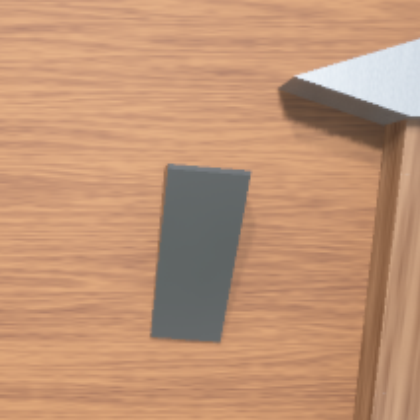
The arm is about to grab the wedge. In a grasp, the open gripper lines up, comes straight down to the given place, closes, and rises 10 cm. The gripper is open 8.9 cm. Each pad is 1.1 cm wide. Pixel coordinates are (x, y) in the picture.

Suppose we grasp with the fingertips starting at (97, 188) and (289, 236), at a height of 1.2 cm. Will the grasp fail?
No
